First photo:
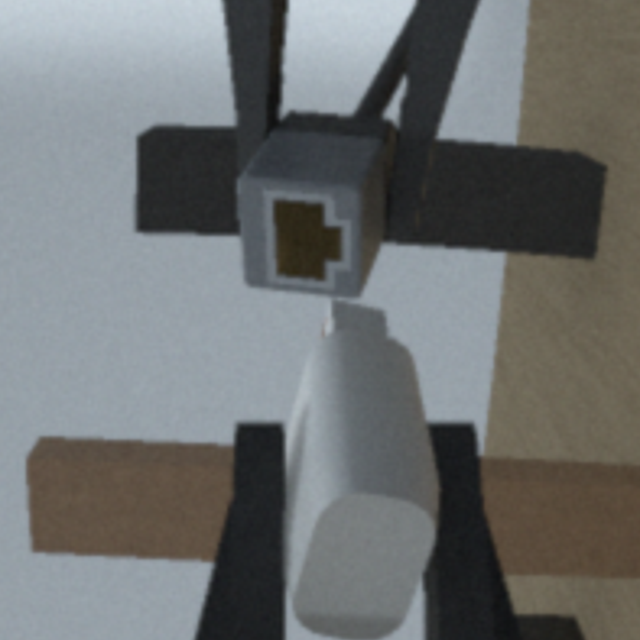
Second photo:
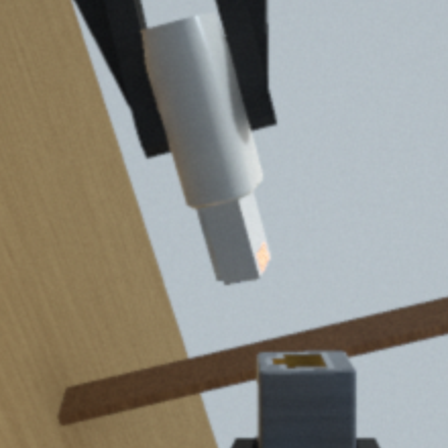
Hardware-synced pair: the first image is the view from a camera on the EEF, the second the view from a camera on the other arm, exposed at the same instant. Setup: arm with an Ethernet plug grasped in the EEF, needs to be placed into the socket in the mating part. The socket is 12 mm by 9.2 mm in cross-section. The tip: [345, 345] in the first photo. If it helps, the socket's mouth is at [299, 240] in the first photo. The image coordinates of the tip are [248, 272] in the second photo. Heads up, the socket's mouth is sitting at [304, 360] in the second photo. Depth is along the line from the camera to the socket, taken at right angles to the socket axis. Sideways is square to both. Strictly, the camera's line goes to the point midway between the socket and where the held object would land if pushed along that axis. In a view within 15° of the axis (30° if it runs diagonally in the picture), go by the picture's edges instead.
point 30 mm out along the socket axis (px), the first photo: [231, 370]
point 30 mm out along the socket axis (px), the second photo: [303, 191]
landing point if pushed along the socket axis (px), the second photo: [249, 356]
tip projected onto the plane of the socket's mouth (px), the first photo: [371, 281]
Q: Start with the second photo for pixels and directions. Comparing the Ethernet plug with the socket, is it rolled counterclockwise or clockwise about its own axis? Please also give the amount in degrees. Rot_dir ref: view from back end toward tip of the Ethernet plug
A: clockwise, 14°
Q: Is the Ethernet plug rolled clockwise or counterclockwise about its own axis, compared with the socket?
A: clockwise
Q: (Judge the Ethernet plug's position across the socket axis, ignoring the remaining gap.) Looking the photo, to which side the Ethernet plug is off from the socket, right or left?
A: Left
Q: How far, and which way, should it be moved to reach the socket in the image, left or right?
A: 10 mm right
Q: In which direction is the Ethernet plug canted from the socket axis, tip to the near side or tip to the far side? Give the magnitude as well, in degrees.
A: far side, 10°
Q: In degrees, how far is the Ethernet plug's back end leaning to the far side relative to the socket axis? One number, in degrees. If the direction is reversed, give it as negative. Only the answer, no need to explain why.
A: -10
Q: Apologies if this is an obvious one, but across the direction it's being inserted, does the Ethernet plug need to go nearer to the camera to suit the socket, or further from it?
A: nearer
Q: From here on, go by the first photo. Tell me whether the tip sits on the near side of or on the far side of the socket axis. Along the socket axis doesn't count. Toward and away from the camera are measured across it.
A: far side
